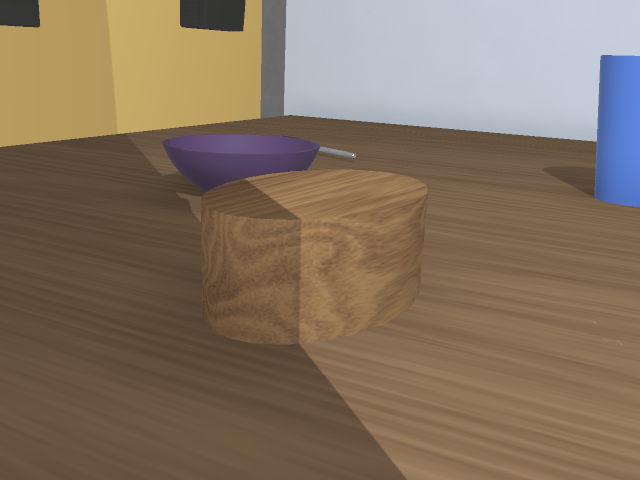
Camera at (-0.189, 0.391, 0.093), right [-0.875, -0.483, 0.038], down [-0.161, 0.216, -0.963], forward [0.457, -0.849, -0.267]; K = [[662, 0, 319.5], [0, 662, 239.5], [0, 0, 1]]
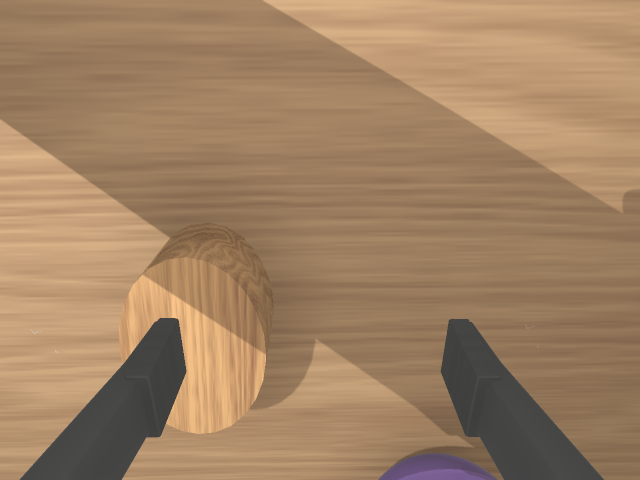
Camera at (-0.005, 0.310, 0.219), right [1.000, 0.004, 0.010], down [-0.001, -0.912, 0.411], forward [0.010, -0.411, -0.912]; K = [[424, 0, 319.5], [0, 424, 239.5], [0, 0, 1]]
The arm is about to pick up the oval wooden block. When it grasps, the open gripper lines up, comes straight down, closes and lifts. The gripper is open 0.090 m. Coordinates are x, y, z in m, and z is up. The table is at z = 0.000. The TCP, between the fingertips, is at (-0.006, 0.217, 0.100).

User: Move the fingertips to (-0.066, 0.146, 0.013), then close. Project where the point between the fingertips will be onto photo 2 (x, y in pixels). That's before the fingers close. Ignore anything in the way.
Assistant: (214, 349)

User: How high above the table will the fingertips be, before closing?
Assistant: 0.013 m

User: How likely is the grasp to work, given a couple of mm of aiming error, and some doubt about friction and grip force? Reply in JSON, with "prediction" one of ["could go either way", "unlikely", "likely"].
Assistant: {"prediction": "likely"}
